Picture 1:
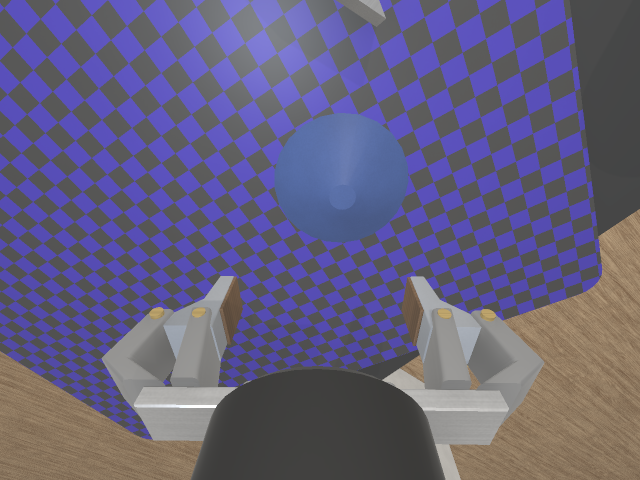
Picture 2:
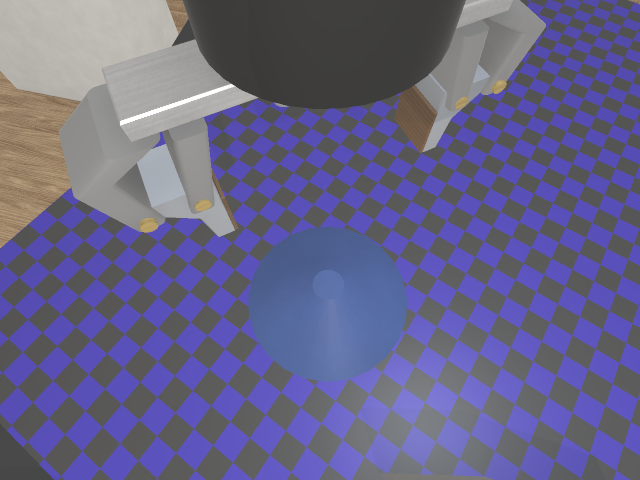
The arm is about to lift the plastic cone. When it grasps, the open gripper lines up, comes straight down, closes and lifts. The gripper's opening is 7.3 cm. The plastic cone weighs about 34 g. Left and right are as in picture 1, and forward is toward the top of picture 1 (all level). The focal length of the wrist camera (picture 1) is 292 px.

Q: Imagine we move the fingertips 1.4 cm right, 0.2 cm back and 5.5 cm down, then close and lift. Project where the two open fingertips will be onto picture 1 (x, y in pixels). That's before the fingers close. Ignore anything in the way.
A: [285, 238] and [405, 238]

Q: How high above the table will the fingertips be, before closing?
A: 0.9 cm

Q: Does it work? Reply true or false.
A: false
